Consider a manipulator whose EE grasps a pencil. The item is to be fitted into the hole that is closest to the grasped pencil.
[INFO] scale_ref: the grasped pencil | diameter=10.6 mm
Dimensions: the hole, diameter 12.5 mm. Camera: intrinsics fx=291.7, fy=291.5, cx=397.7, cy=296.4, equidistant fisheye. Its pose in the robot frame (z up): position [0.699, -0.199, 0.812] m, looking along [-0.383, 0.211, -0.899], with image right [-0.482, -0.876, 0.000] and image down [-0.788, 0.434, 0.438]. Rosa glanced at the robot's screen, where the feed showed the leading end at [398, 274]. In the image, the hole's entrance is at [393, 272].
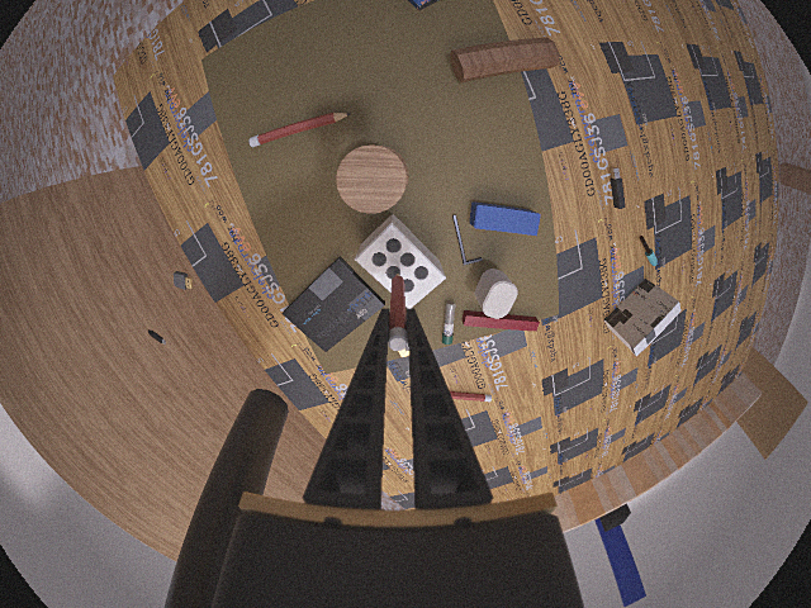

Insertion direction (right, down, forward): [0.00, -0.44, 0.90]
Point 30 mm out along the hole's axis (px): [392, 287]
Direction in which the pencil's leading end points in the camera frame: [0.00, -0.44, 0.90]

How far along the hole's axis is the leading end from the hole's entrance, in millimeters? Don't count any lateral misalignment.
Hard to tell from this far: probably 0 to 6 mm. A closer look would settle it.
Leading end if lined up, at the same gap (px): [393, 273]
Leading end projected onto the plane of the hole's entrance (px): [398, 273]

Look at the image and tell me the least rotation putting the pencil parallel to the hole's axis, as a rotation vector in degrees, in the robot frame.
[0, 0, 0]

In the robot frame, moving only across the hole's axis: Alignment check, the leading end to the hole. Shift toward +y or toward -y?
+y

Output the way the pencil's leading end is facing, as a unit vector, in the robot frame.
[0.00, 0.00, -1.00]

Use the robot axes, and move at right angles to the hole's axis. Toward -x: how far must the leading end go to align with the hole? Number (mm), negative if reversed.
-2.5

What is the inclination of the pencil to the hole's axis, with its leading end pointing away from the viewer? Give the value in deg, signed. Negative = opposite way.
0

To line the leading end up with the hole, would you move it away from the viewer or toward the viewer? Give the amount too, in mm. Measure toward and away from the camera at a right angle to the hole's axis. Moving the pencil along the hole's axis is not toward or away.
0.6 mm toward
